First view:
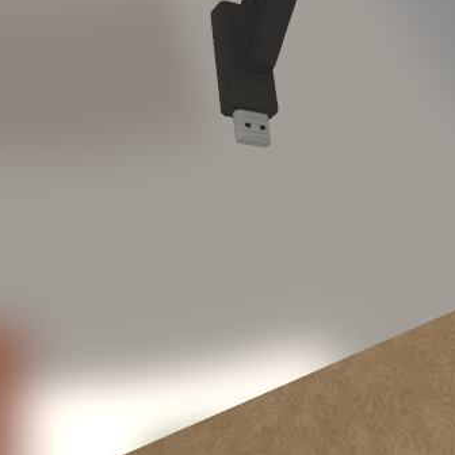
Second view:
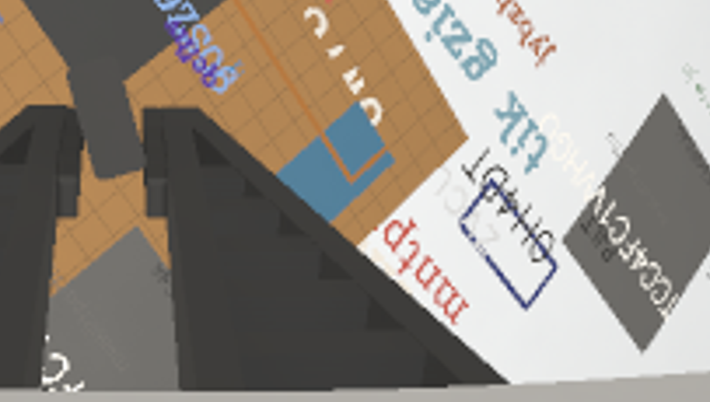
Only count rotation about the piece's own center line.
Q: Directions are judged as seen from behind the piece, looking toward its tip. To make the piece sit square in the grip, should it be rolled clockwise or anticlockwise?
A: Clockwise

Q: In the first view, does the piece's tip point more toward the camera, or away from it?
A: Toward

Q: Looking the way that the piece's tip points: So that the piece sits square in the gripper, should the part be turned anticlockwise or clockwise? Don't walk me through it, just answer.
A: Clockwise
